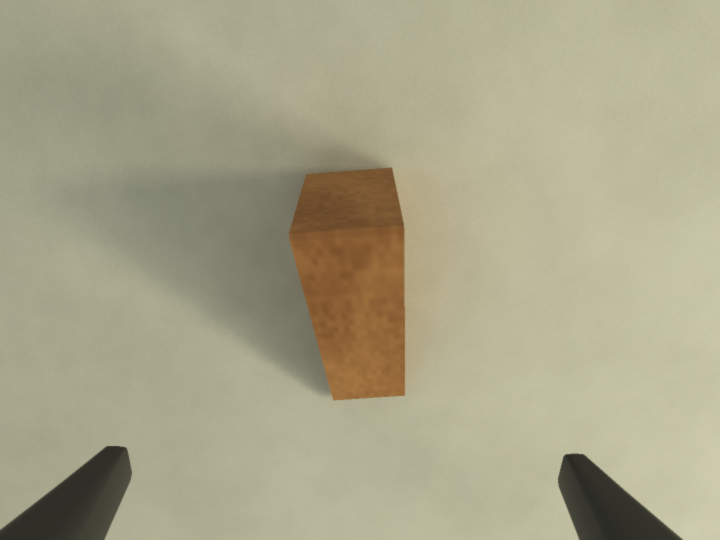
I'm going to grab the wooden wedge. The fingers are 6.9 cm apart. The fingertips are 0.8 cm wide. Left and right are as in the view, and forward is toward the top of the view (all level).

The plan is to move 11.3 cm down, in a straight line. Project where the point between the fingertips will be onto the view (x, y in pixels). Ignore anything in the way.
(351, 216)

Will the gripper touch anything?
Yes

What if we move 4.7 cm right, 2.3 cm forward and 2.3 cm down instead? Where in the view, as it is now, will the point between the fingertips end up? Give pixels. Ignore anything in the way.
(608, 273)

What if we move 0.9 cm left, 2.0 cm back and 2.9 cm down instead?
(310, 434)

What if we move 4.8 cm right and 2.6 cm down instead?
(586, 366)

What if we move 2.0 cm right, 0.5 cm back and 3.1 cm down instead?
(444, 374)

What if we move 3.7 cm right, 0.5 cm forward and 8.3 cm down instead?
(477, 236)
